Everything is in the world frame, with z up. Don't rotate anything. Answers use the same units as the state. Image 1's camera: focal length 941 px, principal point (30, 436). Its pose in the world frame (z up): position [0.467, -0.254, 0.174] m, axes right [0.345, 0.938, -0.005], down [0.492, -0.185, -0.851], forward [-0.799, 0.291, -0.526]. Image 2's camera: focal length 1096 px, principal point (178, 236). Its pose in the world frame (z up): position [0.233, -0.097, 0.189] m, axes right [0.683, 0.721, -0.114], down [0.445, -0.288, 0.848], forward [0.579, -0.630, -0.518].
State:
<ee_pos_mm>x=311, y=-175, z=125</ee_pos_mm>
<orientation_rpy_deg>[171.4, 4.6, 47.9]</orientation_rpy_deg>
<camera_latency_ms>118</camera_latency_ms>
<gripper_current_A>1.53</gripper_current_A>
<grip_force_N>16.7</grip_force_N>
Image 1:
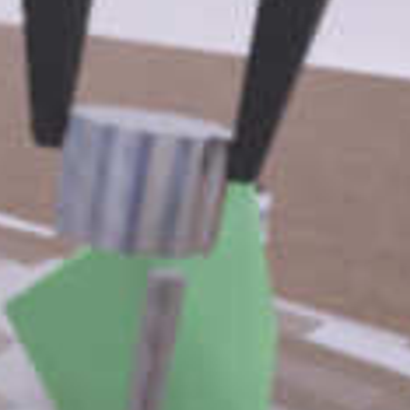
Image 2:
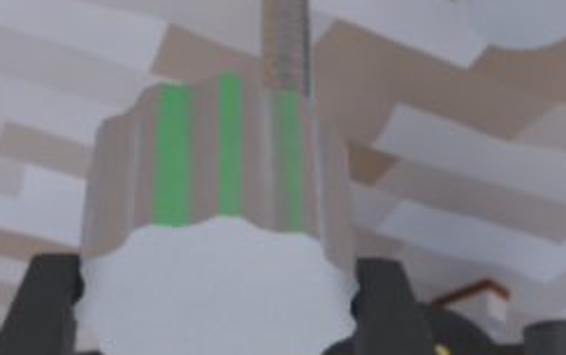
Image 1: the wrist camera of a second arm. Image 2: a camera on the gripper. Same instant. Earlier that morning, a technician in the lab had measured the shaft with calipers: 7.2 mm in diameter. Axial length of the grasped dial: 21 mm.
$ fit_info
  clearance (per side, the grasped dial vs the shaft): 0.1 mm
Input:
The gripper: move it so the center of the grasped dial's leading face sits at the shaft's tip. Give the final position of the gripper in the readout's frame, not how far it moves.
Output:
x=320, y=-172, z=120
